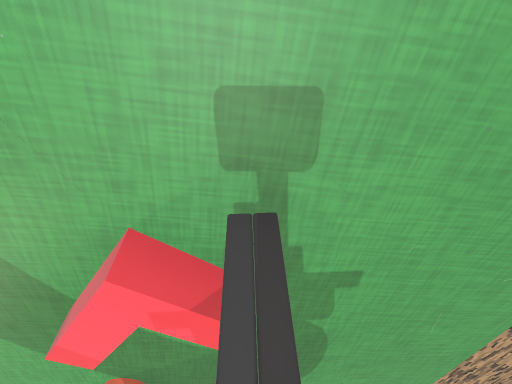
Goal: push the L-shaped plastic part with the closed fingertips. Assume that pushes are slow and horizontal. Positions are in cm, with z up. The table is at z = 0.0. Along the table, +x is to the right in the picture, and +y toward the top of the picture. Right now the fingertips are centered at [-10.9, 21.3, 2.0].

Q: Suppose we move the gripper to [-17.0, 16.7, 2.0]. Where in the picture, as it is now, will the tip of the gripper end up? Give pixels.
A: [141, 292]

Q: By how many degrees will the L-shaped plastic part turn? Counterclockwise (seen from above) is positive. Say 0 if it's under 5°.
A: 10
